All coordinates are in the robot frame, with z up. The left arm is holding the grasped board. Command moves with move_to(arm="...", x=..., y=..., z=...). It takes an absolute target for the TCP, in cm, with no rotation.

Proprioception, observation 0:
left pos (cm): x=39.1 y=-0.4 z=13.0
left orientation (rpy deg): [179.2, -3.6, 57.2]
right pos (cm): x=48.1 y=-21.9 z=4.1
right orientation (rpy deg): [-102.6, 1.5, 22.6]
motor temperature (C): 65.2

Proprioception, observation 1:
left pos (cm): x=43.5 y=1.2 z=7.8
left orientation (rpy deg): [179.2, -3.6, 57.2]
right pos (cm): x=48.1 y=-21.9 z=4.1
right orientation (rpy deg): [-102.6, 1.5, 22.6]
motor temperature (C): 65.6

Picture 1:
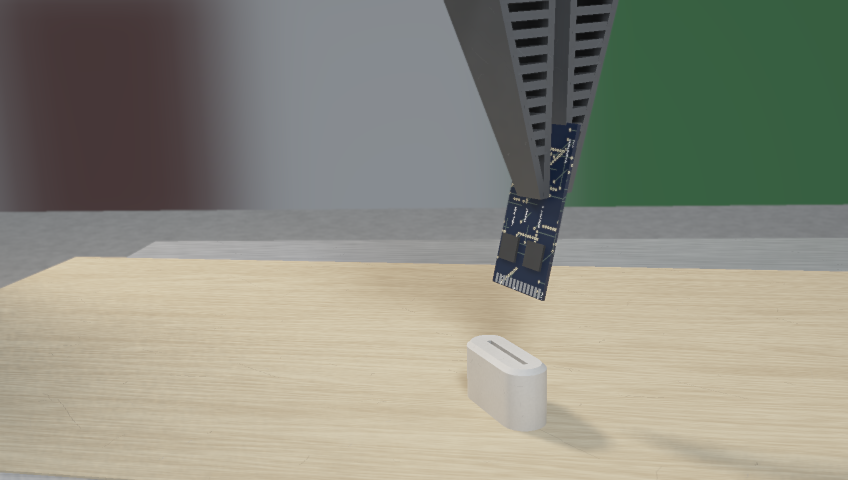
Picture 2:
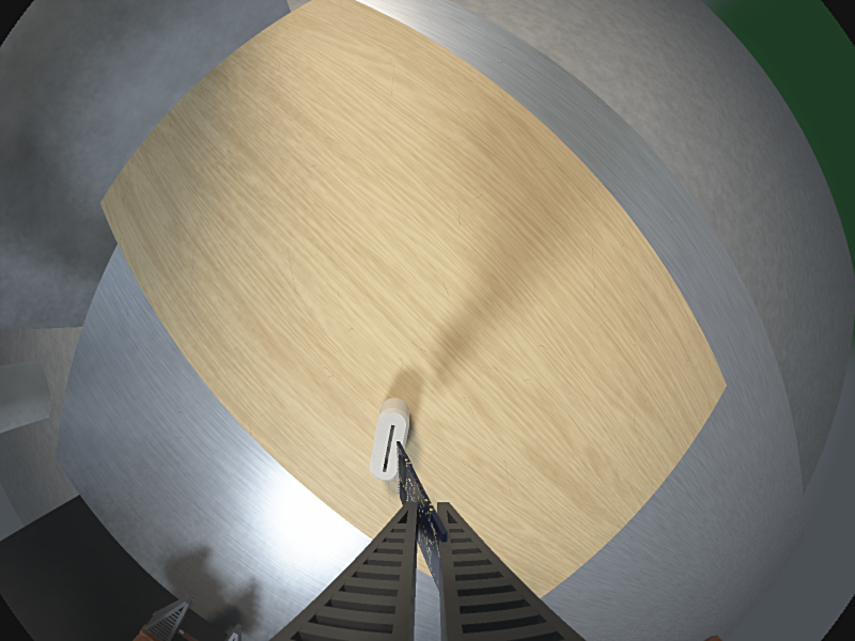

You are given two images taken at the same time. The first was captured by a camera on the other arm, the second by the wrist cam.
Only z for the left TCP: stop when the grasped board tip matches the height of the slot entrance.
move_to(arm="left", x=43.5, y=1.2, z=5.5)
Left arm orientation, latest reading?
[179.2, -3.6, 57.2]
